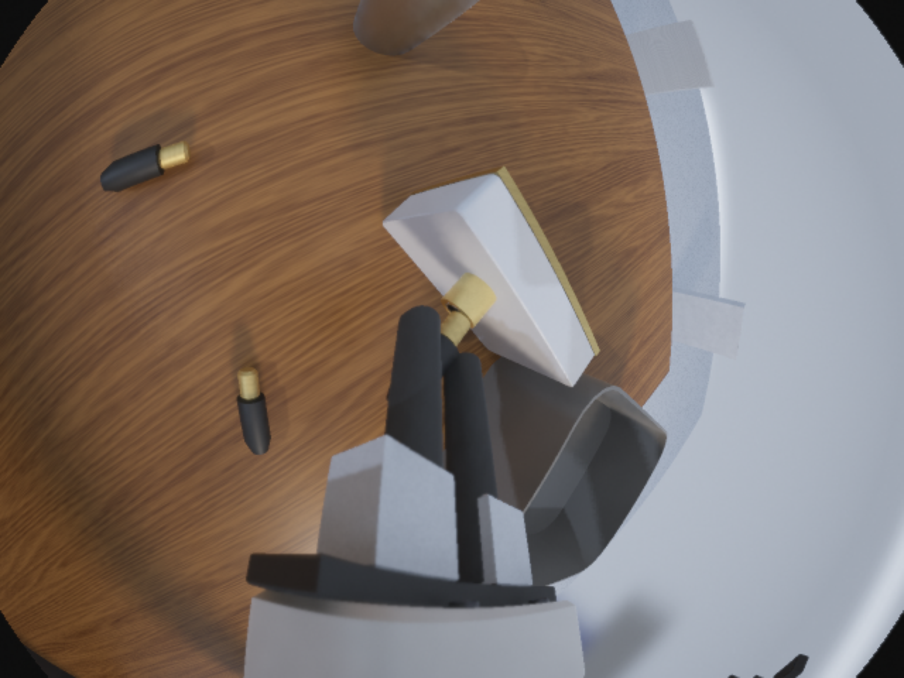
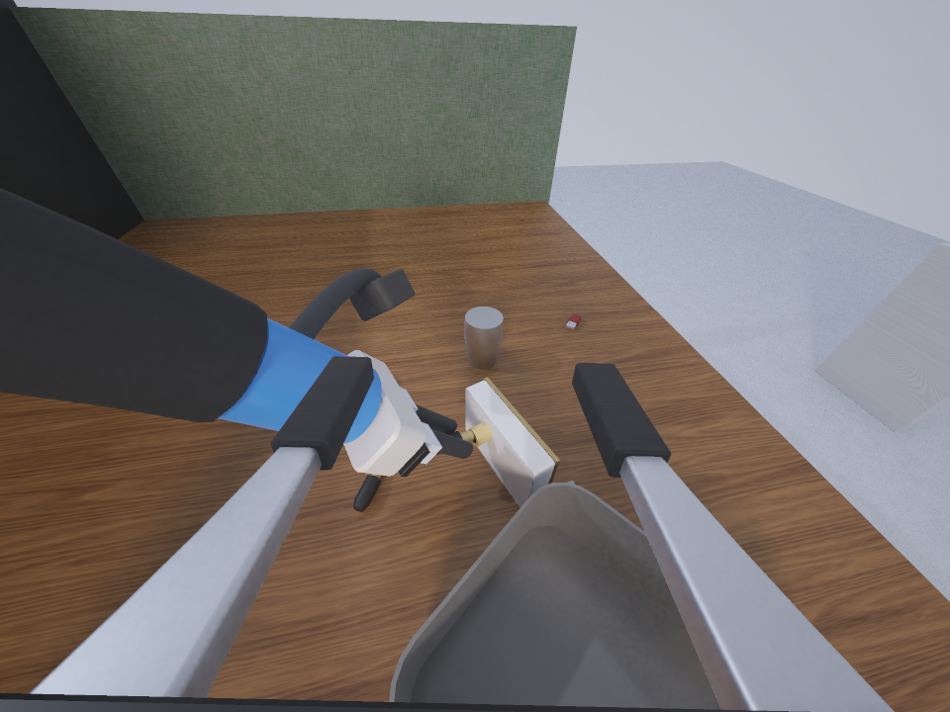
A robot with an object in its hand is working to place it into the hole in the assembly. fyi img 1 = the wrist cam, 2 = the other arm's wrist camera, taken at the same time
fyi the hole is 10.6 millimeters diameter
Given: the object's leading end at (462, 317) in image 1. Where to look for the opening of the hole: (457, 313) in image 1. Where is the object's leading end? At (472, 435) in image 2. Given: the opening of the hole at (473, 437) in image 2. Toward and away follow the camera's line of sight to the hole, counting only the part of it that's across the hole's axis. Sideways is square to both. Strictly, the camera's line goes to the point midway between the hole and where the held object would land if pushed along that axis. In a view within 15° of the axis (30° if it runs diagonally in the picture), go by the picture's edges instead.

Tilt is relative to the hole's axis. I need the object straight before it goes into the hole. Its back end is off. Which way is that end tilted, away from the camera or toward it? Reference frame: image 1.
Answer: Toward the camera.
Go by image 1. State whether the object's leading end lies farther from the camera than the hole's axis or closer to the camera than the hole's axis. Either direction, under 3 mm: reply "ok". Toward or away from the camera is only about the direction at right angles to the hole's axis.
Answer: Closer
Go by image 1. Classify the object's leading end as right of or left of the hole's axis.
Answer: Right
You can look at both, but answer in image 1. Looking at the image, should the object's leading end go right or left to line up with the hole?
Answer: Left
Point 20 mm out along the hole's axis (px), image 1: (425, 350)
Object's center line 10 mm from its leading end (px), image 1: (448, 336)
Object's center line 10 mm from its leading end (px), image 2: (462, 438)
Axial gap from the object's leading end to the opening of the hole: 0.9 mm
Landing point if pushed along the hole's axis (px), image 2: (473, 435)
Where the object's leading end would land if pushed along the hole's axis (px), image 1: (463, 315)
